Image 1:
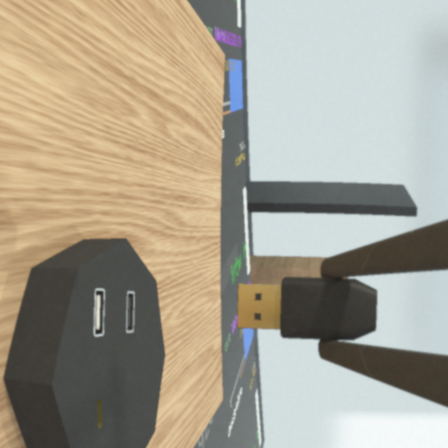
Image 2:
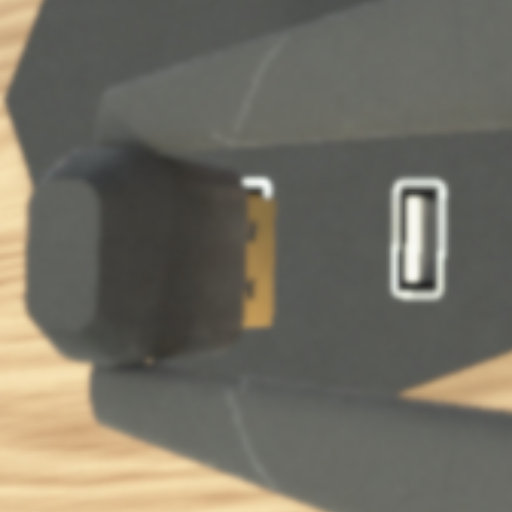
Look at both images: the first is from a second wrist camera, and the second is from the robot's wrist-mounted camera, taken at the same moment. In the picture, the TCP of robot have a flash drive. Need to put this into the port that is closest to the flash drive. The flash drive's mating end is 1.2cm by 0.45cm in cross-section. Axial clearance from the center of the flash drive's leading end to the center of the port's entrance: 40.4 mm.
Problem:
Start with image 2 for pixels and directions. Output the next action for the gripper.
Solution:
Move the flash drive 3.2 mm up in the image and 4.6 mm closer to the camera. Then slide it straight in.
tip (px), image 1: (238, 306)
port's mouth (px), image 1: (99, 312)
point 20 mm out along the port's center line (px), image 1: (162, 315)
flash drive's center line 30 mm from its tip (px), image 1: (348, 309)
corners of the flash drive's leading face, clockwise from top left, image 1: (237, 283), (241, 284), (239, 327), (236, 328)
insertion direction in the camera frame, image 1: [-1.00, -0.03, 0.07]
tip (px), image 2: (252, 260)
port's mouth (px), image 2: (418, 239)
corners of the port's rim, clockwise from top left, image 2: (398, 184), (441, 184), (438, 294), (395, 292)
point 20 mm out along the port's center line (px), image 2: (366, 234)
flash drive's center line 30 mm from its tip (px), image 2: (107, 256)
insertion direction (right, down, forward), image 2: [0.51, 0.02, 0.86]
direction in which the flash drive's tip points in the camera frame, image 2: [0.51, 0.02, 0.86]
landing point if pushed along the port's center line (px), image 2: (379, 264)
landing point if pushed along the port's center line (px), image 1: (106, 301)

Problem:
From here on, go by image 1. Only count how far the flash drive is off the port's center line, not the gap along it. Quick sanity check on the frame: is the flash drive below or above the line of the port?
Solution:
Above

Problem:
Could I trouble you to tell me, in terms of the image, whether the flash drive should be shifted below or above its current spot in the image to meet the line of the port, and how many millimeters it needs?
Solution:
Below, 3.2 mm

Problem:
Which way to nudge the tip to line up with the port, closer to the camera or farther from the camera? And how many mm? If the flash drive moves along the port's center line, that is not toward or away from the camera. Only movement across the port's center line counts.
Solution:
closer, 4.7 mm

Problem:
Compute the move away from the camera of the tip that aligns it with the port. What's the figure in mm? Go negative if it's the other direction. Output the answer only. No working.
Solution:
-4.7
